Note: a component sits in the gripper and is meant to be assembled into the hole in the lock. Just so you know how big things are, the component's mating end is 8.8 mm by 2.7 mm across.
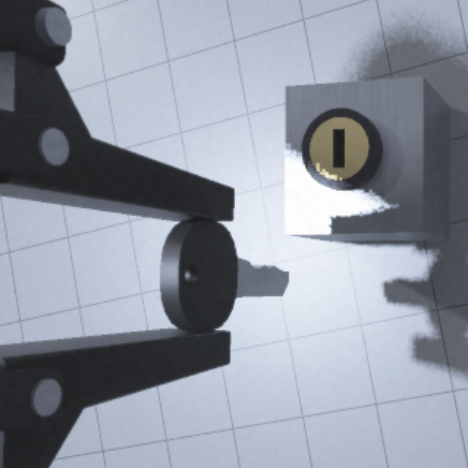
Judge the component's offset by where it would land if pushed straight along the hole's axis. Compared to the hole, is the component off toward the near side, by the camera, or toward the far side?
Toward the far side, 6 mm.
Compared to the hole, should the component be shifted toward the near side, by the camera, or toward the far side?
Toward the near side, 6 mm.
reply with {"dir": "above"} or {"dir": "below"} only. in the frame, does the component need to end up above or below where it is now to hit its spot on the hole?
{"dir": "above"}
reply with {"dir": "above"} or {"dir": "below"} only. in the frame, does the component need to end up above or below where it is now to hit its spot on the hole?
{"dir": "above"}
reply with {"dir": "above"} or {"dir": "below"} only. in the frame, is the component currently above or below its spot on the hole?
{"dir": "below"}
